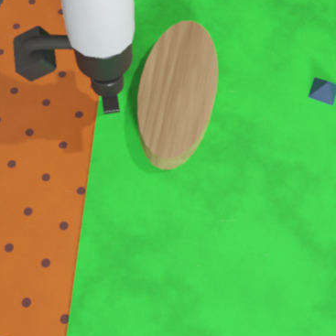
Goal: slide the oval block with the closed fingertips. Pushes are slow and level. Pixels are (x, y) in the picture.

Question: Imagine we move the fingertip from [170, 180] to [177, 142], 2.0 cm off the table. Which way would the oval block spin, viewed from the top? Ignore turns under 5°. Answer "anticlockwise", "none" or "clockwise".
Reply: none
